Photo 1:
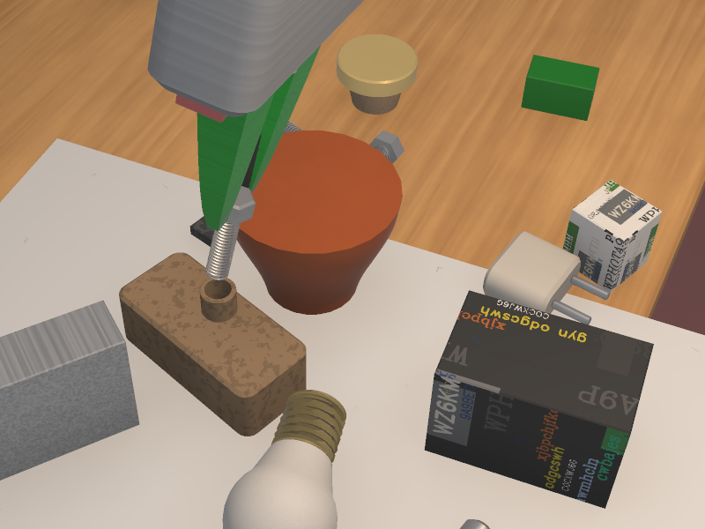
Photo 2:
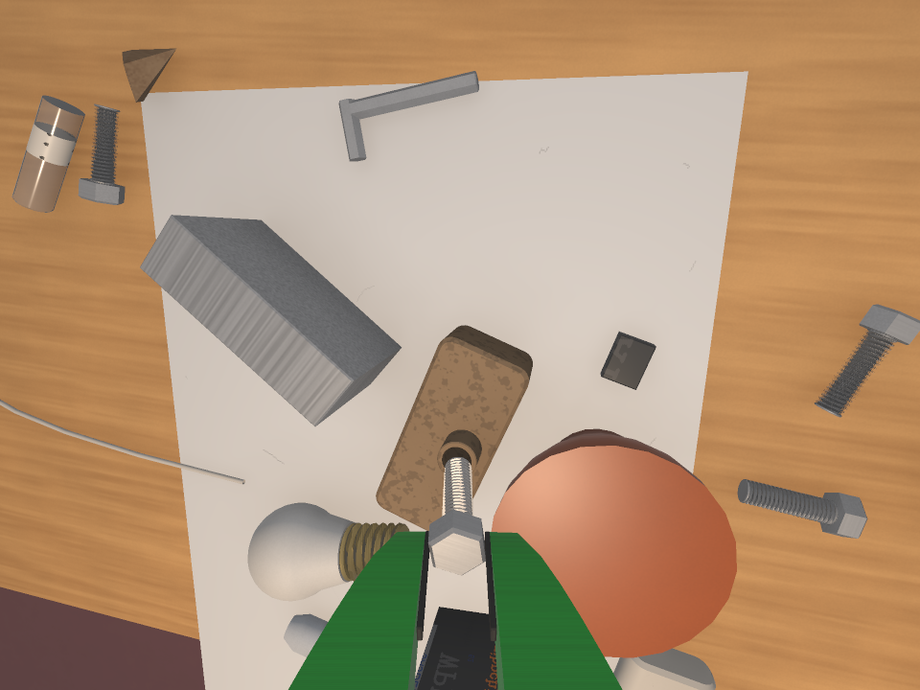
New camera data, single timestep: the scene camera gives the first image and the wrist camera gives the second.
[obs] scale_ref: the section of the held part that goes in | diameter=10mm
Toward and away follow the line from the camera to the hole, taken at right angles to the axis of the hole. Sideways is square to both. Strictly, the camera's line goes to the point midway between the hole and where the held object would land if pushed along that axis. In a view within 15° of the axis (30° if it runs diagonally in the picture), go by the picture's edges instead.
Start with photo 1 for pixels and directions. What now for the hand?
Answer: Swing the held part's tail end 13° to the left and 6° nearer to the camera, pivoting on its tip. Shift the held part 2.4 mm nearer to the camera. Then guide it straight in.
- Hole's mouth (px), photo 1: [217, 289]
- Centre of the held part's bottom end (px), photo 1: [216, 273]
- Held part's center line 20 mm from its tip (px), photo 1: [225, 236]
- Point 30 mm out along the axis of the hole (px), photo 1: [214, 239]
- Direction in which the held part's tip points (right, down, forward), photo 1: [-0.24, 0.75, 0.61]
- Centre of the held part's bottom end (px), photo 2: [458, 467]
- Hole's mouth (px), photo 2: [456, 461]
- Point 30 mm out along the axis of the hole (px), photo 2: [437, 501]
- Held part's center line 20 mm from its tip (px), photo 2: [457, 503]
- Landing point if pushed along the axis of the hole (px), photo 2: [462, 458]
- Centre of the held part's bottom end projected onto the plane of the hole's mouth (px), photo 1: [217, 285]
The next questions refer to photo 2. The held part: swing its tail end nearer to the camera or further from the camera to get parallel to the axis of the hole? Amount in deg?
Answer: 4° nearer
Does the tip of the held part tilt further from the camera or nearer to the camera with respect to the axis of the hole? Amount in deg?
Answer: 4° nearer
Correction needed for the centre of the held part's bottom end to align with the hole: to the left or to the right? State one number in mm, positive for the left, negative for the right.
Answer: 1.5
